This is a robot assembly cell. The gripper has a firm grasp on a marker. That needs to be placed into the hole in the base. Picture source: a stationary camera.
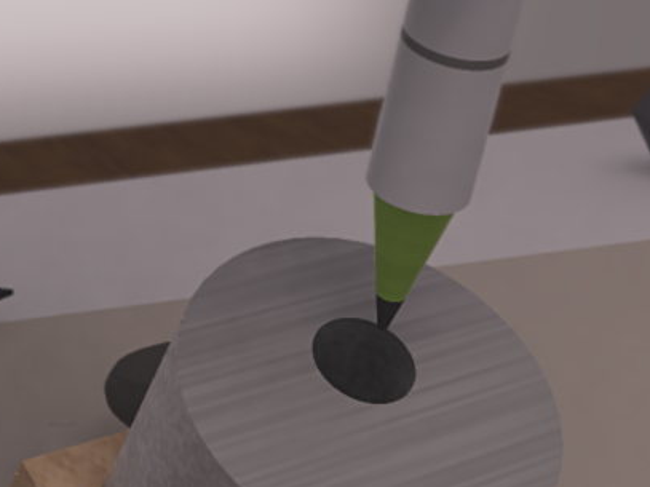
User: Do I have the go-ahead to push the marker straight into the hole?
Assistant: Not yet. Swing the marker's tail end 12 deg right and 9 deg closer to the camera, pivoting on its leading end. Then slide it straight in.
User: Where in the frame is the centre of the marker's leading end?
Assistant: [382, 327]
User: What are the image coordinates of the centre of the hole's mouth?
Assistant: [364, 360]
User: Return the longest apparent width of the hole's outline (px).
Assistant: 110 px
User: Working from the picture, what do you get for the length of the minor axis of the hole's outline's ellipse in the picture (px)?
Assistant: 78 px
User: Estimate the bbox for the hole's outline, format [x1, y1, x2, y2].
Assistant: [312, 317, 415, 404]
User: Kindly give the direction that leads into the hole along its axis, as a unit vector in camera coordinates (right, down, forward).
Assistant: [-0.39, 0.74, 0.55]
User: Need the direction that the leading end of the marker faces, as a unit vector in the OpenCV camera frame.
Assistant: [-0.23, 0.88, 0.41]
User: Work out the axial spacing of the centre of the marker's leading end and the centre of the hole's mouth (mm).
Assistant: 5.5 mm
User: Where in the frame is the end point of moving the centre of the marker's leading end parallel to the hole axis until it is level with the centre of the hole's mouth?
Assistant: [364, 359]
